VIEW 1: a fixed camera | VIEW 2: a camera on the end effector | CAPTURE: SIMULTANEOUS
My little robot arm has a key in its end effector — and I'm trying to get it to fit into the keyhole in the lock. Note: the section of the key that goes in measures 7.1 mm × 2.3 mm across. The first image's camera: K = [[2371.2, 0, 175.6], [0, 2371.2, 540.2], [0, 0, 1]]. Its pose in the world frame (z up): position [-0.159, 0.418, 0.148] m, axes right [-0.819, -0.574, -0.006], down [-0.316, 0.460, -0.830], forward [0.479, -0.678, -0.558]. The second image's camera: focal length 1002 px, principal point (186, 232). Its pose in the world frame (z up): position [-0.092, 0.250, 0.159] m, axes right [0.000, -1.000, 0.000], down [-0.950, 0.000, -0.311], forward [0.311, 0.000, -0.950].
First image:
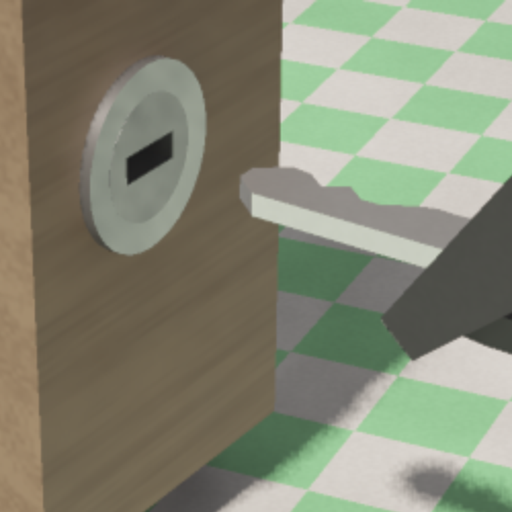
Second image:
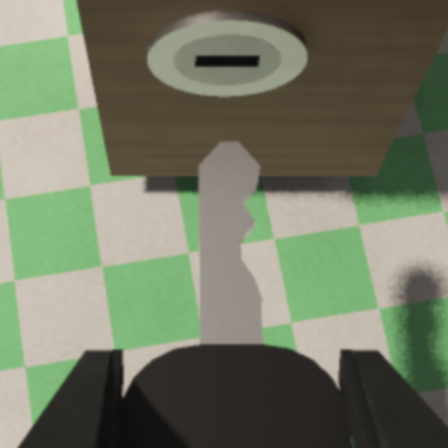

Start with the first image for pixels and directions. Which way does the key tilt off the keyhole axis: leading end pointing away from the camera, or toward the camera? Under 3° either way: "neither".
neither

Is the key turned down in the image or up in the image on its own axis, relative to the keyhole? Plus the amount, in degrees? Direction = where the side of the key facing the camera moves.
0.0°

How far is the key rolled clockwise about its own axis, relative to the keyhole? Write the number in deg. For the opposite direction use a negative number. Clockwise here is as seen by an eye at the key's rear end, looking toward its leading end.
0.0

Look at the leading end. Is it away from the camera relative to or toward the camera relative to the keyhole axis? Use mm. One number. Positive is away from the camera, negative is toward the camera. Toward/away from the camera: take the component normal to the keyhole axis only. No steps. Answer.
-0.1
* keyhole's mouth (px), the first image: (149, 157)
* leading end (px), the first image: (246, 183)
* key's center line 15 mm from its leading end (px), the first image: (381, 222)
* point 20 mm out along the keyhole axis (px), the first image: (323, 208)
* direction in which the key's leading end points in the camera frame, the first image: [-0.82, -0.32, 0.48]
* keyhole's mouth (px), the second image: (227, 61)
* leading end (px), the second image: (229, 145)
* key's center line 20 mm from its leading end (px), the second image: (231, 310)
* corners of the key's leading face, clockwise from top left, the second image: (220, 141), (238, 141), (237, 149), (219, 149)
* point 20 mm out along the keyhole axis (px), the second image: (229, 216)
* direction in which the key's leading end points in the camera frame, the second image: [0.00, -0.95, 0.31]
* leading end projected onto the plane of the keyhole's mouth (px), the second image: (227, 60)
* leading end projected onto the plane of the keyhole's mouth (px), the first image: (149, 154)
